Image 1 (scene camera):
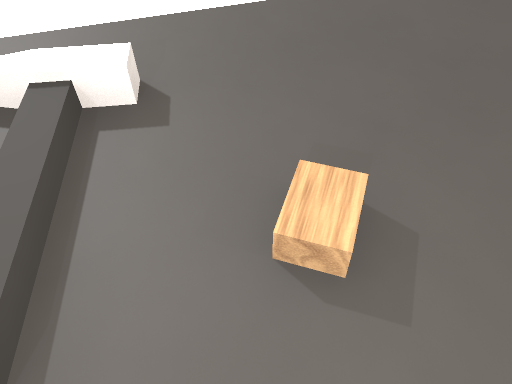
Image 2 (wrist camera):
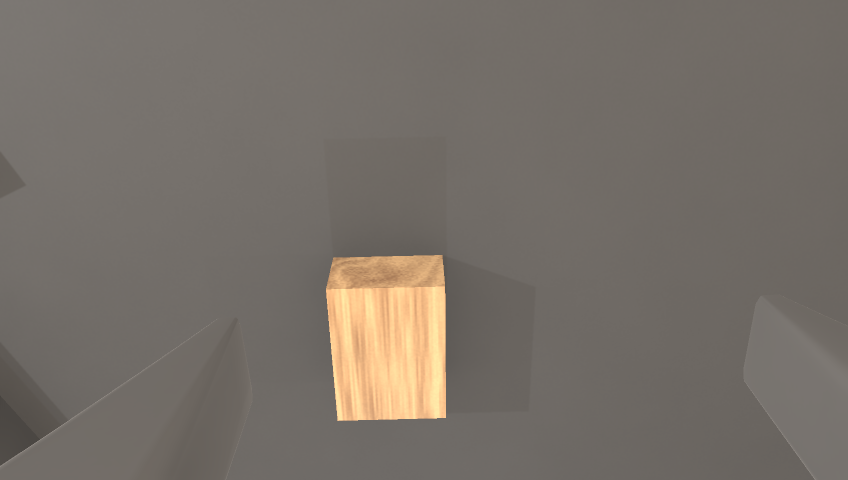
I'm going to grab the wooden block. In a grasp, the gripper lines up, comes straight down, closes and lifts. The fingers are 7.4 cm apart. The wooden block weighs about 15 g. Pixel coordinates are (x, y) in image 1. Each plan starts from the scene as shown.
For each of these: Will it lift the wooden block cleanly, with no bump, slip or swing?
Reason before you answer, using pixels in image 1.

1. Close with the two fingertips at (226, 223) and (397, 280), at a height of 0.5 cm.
Way in: clear.
The fingers overlap it by 1.4 cm from their tips.
Width at the pads: 3.0 cm
Once gripped, the pads press on it head-on.
Weight: about 15 g
Center of mass: (321, 215), 1.8 cm horizontally from the middle of where it's gripped
The pads can hold that.
Answer: Yes

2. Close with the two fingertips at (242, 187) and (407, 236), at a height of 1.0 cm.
Way in: clear.
The fingers overlap it by 0.9 cm from their tips.
Width at the pads: 3.1 cm
Once gripped, the pads press on it head-on.
Weight: about 15 g
Center of mass: (321, 215), 0.2 cm horizontally from the middle of where it's gripped
The pads can hold that.
Answer: Yes

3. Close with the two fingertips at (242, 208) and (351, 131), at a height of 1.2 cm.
Way in: clear.
The fingers overlap it by 0.7 cm from their tips.
They meet a corner or a slope.
That's too steep for friction to hold.
Answer: No

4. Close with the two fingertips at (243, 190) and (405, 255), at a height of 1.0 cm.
Way in: clear.
The fingers overlap it by 0.9 cm from their tips.
Width at the pads: 3.3 cm
Once gripped, the pads press on it about 10° from head-on.
Weight: about 15 g
Center of mass: (321, 215), 0.4 cm horizontally from the middle of where it's gripped
The pads can hold that.
Answer: Yes

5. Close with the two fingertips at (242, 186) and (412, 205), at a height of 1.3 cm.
Way in: clear.
The fingers overlap it by 0.5 cm from their tips.
Width at the pads: 3.2 cm
Once gripped, the pads press on it about 10° from head-on.
Weight: about 15 g
Center of mass: (321, 215), 0.8 cm horizontally from the middle of where it's gripped
The pads can hold that.
Answer: Yes

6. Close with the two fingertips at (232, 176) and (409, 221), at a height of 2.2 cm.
Way in: clear.
Between the pads: nothing. They close 0.3 cm short of it.
Answer: No
